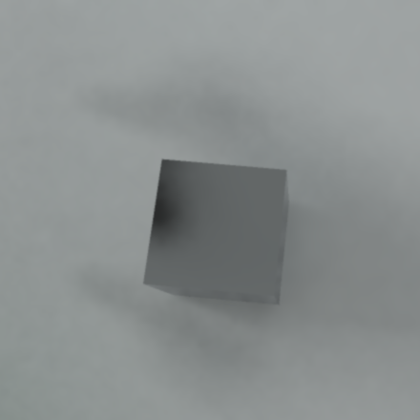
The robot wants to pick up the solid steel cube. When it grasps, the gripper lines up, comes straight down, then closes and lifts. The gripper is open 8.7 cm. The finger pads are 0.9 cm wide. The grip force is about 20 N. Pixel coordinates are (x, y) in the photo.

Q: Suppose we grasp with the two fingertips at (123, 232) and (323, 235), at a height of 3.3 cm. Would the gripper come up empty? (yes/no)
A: no
